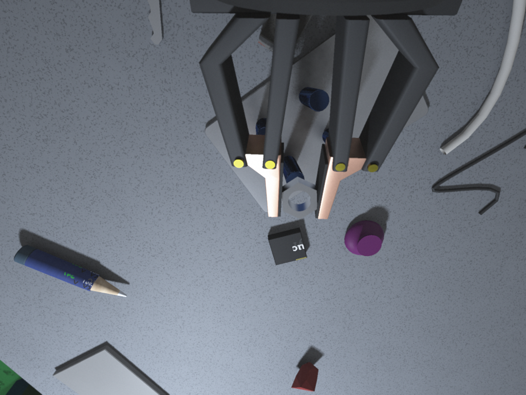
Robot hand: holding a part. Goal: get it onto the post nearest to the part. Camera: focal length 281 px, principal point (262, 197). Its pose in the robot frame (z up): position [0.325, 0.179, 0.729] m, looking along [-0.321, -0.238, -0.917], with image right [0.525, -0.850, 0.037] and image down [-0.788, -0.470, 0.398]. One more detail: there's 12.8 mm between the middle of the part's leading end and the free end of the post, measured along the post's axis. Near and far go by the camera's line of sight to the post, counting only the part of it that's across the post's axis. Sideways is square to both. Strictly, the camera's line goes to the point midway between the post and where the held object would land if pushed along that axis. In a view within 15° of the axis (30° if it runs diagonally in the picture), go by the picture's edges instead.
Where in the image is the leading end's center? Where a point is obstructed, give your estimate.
(298, 194)

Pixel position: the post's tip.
(295, 180)

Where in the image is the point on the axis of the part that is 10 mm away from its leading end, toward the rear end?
(299, 200)

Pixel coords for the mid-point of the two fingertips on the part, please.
(297, 206)

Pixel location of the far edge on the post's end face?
(298, 188)

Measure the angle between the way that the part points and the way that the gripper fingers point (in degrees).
69°

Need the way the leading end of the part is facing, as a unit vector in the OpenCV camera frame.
[0.06, -0.38, 0.92]

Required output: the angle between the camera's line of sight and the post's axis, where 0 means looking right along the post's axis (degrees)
22°

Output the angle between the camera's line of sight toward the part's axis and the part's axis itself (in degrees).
22°

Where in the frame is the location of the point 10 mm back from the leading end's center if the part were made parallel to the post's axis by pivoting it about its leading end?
(301, 201)

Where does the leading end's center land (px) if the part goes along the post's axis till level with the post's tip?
(295, 186)

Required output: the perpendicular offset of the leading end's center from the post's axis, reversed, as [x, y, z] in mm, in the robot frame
[3.5, 2.3, 0.0]

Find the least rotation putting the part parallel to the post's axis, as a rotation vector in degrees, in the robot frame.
[5, 2, 0]

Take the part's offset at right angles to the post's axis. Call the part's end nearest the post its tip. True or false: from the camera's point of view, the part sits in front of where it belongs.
False

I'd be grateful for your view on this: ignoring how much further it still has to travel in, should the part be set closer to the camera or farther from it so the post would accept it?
closer

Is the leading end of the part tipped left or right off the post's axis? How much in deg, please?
right, 5°

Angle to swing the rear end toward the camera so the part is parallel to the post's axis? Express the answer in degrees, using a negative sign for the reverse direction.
-3

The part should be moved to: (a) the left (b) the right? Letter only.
b

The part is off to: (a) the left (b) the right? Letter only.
a

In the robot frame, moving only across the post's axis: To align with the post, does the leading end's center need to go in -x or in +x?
+x
